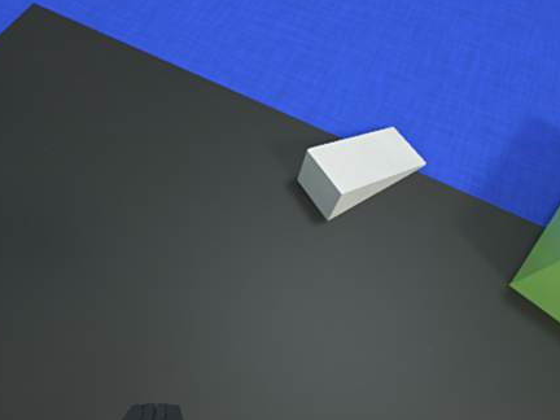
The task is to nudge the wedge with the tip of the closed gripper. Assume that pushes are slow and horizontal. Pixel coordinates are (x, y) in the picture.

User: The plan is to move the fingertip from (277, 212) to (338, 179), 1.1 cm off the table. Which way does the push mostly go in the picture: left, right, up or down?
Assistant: right

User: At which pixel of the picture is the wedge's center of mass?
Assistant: (353, 170)

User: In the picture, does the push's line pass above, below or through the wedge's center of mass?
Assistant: Through it

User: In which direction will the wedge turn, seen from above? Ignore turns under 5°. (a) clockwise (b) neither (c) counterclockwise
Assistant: b
